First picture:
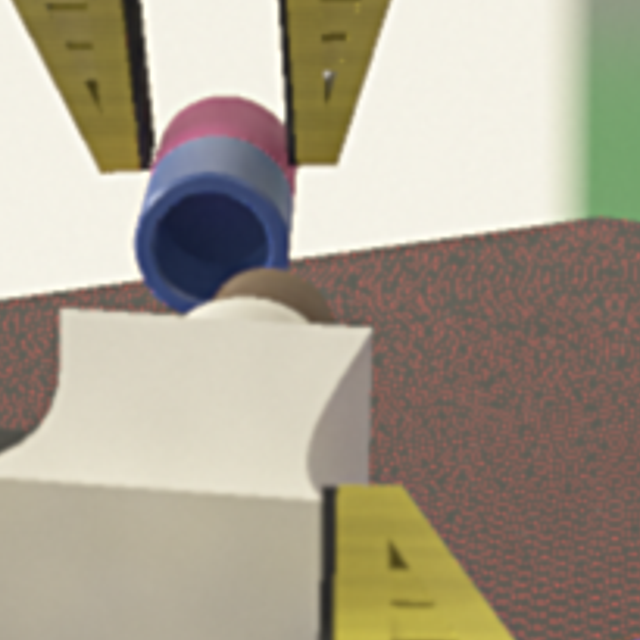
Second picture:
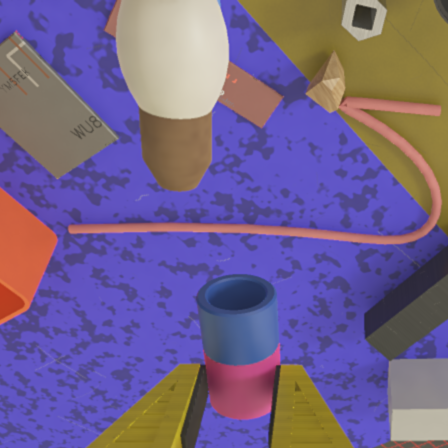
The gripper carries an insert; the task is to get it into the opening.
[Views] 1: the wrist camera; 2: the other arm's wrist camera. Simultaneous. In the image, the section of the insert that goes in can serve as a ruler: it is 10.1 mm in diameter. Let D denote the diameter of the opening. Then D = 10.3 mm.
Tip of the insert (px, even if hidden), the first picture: (279, 312)
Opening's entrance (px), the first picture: (211, 249)
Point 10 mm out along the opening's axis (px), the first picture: (204, 291)
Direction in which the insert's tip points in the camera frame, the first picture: [0.10, -0.42, 0.90]
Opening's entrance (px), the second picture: (236, 293)
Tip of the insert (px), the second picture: (178, 182)
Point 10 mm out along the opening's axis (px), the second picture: (231, 241)
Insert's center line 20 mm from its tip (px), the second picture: (173, 42)
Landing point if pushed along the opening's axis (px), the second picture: (194, 300)
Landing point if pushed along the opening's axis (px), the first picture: (287, 219)
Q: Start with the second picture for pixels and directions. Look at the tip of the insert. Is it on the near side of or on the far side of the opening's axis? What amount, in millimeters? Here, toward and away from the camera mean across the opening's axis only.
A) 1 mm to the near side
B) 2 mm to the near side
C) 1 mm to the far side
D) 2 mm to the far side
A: A
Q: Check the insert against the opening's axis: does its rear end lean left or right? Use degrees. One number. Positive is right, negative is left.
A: 5.6
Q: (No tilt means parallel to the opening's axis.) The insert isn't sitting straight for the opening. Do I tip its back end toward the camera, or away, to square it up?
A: Away
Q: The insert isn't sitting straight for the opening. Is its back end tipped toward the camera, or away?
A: Toward
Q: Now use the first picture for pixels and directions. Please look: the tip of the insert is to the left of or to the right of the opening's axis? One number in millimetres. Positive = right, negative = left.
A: 6
